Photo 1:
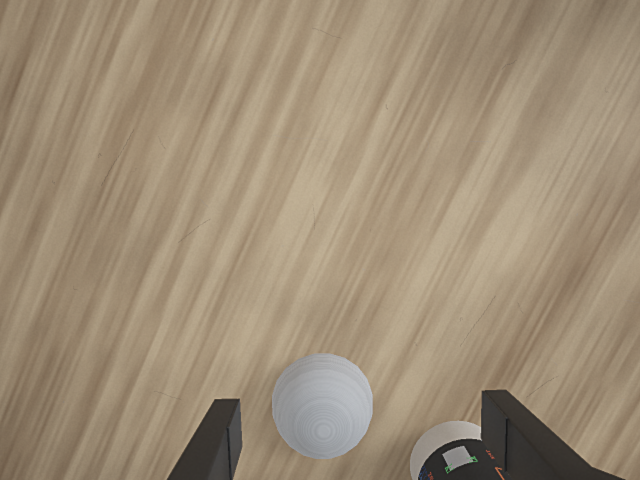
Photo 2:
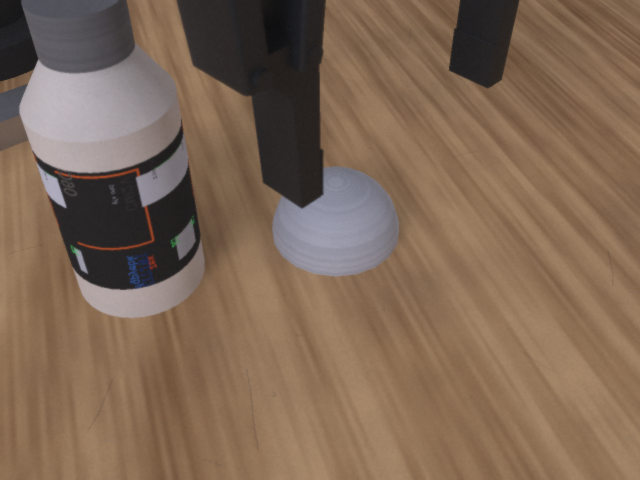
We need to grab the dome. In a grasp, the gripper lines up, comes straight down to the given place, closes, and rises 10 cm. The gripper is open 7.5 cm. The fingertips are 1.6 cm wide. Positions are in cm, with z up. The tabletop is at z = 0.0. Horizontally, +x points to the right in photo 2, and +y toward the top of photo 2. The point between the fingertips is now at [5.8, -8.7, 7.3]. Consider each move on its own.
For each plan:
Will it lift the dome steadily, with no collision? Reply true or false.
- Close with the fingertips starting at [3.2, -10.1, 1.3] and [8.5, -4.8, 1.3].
false
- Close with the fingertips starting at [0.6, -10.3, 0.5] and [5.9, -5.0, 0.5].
false
